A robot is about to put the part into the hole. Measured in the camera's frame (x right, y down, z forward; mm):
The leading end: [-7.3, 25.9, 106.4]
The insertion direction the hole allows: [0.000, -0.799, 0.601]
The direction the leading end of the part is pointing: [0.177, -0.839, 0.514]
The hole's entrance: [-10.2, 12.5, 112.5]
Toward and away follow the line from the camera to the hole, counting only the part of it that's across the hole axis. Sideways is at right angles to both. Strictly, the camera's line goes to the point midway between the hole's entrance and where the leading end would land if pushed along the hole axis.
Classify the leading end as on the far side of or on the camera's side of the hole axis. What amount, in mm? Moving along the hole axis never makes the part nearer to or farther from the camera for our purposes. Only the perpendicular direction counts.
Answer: far side, 2.9 mm

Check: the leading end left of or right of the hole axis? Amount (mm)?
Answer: right, 3.2 mm

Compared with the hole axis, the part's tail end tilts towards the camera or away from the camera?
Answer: away

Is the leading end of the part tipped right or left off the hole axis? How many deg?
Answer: right, 10 degrees
